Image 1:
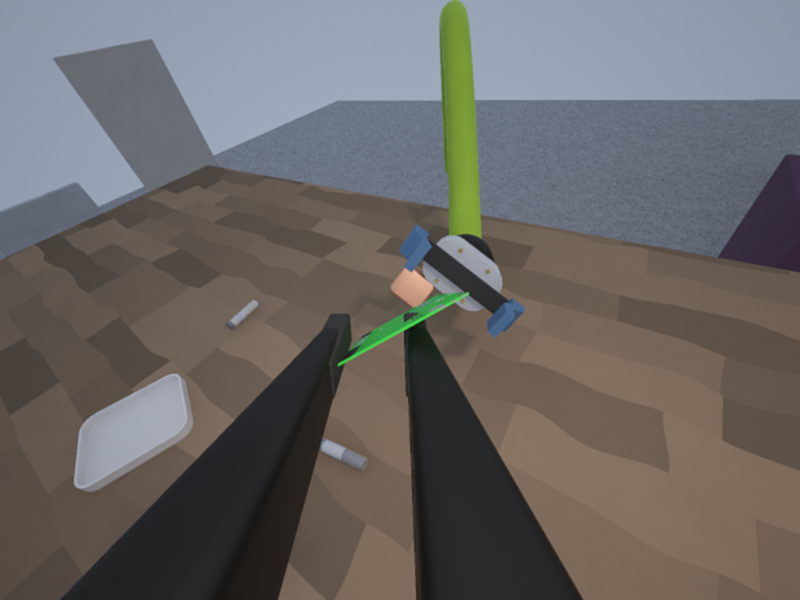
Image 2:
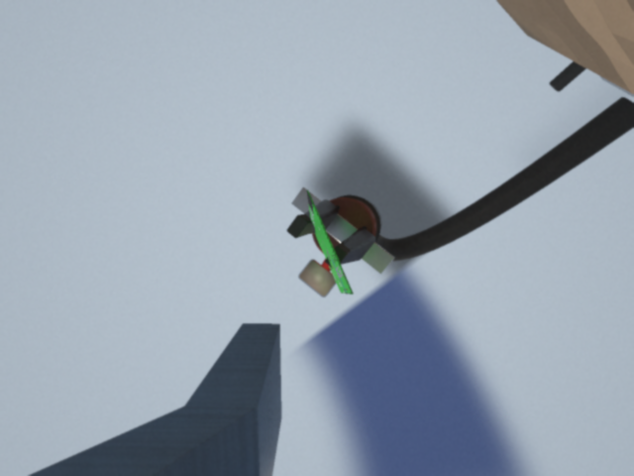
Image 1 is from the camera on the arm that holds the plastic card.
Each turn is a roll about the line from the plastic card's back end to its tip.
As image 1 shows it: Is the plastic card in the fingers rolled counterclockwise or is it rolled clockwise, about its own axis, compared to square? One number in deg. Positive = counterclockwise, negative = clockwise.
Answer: 28
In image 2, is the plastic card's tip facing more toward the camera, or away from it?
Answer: toward
